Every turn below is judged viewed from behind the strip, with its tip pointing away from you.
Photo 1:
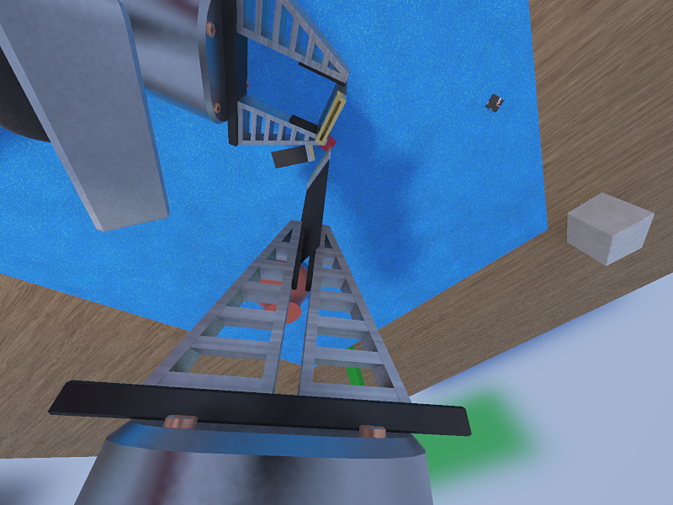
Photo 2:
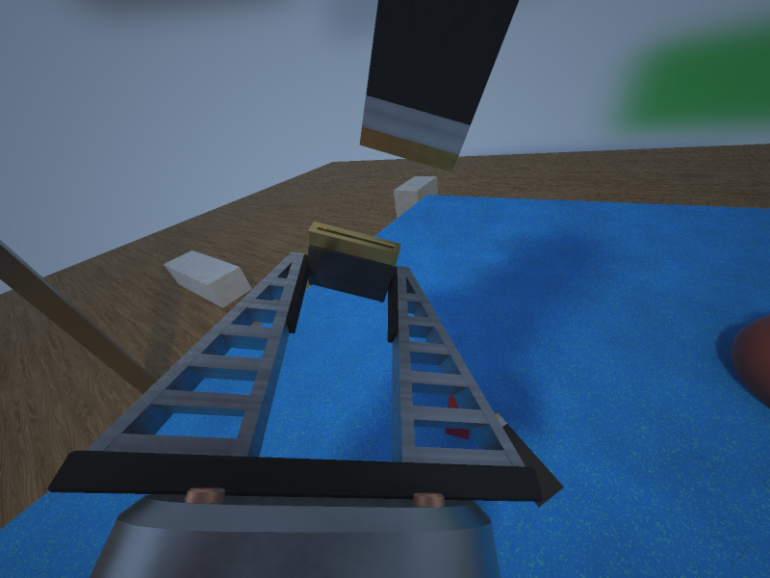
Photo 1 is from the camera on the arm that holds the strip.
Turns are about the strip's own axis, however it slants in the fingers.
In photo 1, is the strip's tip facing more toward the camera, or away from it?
away

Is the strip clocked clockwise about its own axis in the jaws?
yes
